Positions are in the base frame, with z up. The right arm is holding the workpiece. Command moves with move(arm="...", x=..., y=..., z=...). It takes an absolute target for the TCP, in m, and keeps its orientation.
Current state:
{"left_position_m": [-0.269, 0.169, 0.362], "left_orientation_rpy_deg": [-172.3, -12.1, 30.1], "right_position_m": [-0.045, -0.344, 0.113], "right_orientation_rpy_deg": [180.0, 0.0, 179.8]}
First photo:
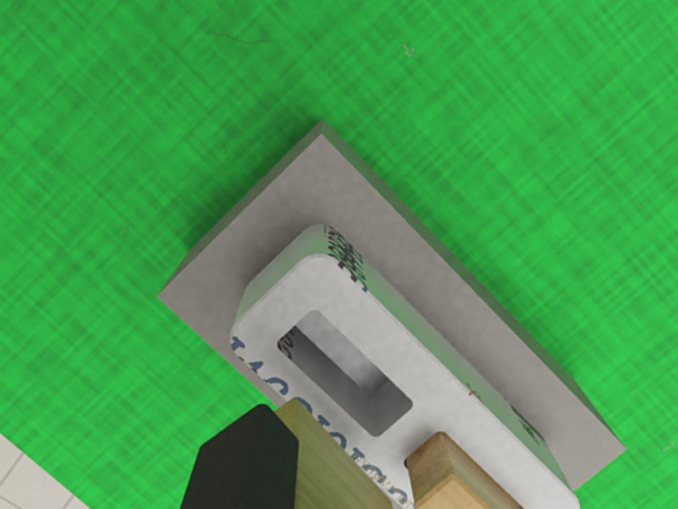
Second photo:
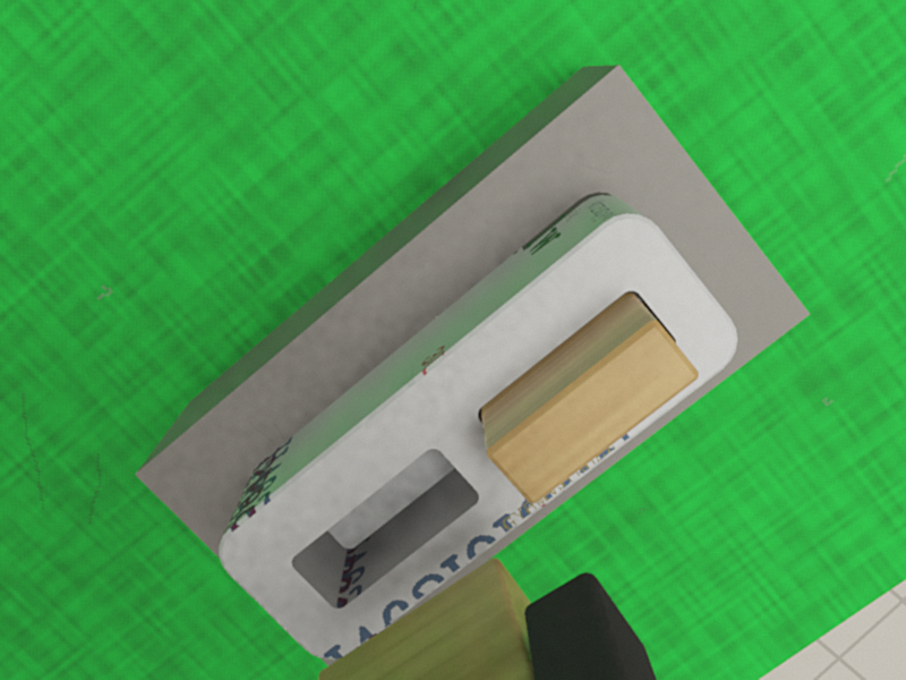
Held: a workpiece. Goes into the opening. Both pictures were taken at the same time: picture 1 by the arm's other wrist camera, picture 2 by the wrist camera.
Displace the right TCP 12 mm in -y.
move(arm="right", x=-0.045, y=-0.356, z=0.113)
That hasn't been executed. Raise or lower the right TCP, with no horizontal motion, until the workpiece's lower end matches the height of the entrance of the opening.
move(arm="right", x=-0.045, y=-0.344, z=0.089)
